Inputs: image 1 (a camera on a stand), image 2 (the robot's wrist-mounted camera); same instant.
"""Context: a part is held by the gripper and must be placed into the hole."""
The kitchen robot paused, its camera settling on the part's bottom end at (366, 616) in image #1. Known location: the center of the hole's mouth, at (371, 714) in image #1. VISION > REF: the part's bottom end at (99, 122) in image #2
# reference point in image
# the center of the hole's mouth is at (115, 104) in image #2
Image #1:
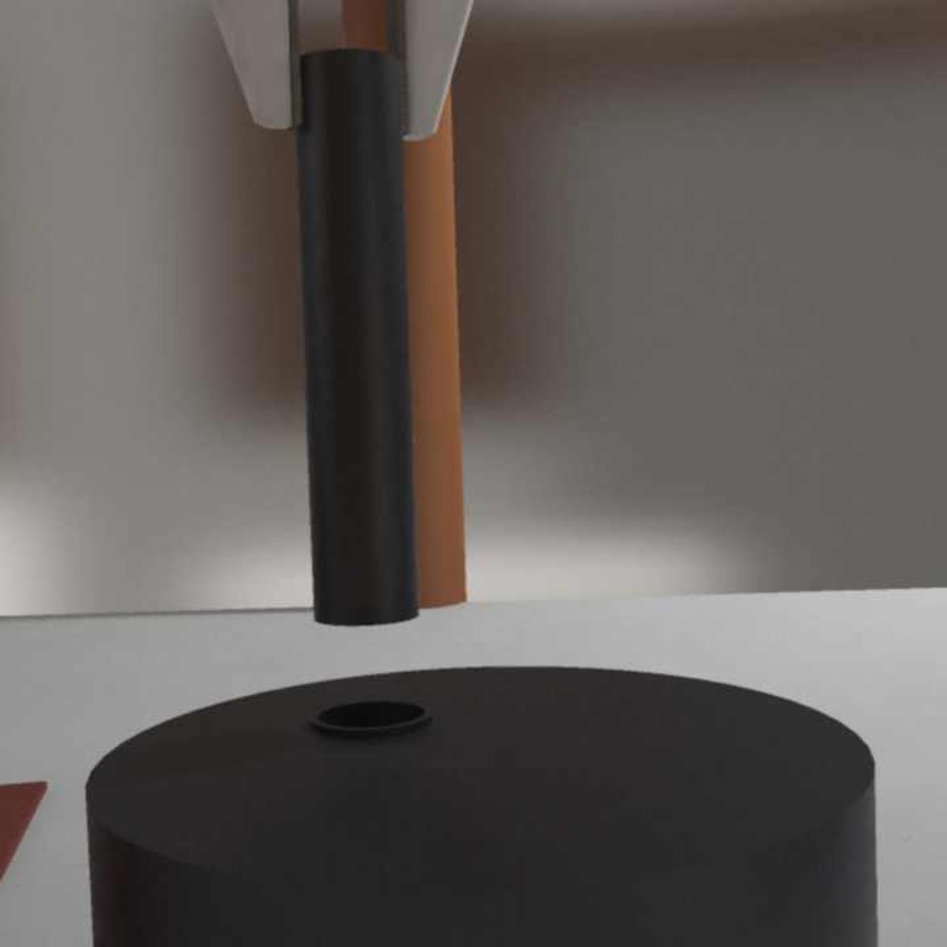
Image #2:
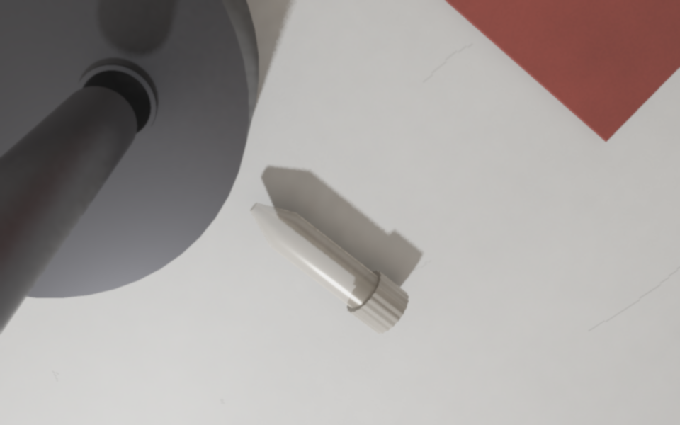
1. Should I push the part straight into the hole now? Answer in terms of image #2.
Yes. It's lined up and straight, so guide it straight in.
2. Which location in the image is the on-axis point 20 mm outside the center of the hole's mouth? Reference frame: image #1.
(366, 591)
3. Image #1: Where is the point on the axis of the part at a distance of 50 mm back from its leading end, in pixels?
(355, 306)
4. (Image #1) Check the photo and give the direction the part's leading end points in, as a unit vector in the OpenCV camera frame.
[0.03, 1.00, 0.06]
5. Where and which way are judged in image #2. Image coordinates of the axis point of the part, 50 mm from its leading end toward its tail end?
(21, 210)
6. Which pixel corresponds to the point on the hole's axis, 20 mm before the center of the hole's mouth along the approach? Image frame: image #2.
(94, 129)
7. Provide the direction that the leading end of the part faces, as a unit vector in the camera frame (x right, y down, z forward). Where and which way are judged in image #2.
[-0.04, -0.40, 0.92]
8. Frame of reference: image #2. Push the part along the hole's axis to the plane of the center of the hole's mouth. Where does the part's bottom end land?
(115, 104)
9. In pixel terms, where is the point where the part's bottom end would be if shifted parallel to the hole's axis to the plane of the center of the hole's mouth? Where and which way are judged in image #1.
(370, 714)
